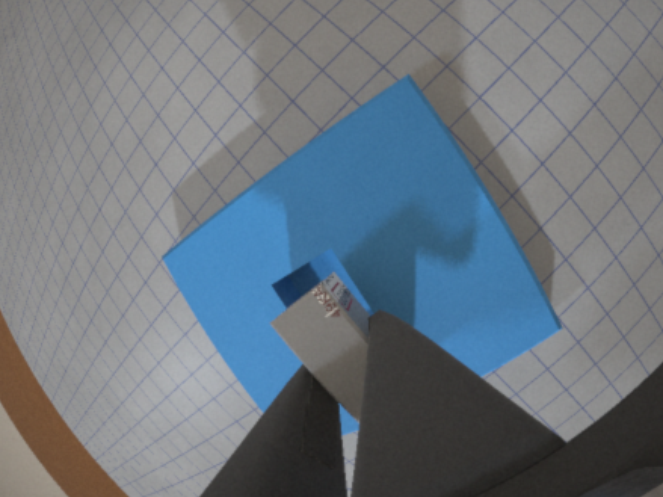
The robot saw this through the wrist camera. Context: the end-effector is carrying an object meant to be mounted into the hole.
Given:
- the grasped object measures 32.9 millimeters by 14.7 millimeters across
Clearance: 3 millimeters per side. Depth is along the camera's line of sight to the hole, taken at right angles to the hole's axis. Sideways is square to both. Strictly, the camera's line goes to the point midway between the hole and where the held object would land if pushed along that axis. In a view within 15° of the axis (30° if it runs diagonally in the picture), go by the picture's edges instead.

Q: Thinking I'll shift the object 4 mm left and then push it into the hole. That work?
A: No. Tilt the object's tail end 3° left and 10° farther from the camera, pivoting on its leading end. Roll it 7° clockwise, as seen from its tail end. Then make that move, and slide it straight in.
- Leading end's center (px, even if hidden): [352, 336]
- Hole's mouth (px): [339, 327]
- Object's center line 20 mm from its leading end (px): [344, 364]
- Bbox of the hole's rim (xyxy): [270, 248, 410, 394]
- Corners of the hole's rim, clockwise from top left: [270, 284], [331, 248], [410, 366], [347, 394]
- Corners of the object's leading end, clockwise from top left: [295, 305], [334, 275], [409, 364], [370, 391]
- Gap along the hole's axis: 2 mm
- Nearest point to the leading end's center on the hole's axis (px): [338, 330]
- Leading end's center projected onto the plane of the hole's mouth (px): [354, 333]
